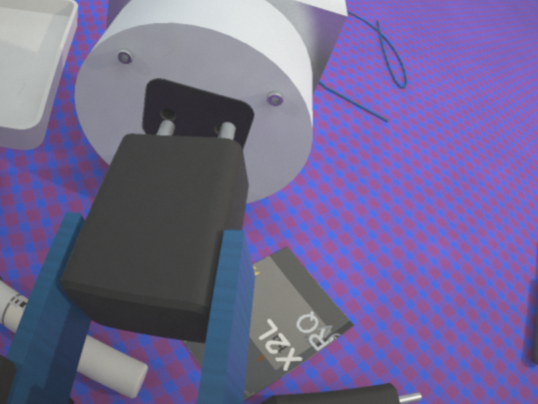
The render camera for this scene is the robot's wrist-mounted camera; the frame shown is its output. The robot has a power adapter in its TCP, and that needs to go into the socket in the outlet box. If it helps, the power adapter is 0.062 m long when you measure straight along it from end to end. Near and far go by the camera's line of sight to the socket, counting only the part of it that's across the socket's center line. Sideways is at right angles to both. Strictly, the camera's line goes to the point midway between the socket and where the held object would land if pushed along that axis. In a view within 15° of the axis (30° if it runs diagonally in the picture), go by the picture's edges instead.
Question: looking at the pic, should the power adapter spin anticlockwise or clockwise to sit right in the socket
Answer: clockwise
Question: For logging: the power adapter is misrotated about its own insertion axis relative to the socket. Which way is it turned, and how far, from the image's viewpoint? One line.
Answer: counterclockwise 19.4 degrees
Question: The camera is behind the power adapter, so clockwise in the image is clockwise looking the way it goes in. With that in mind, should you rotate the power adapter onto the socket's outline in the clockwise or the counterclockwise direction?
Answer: Rotate it in the clockwise direction.
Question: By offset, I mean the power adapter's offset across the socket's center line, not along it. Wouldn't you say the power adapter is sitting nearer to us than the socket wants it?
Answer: Yes
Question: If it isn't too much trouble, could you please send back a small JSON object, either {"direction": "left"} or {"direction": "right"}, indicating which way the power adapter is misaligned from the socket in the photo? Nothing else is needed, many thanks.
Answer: {"direction": "right"}
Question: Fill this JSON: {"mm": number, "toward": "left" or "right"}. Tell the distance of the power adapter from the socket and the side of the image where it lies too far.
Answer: {"mm": 1, "toward": "right"}
